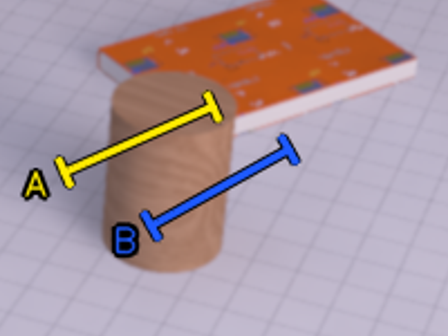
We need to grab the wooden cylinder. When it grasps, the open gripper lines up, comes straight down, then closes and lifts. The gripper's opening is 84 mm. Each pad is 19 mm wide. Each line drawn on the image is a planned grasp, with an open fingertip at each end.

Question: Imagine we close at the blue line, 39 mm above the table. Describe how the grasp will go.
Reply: It slips out as the fingers close.
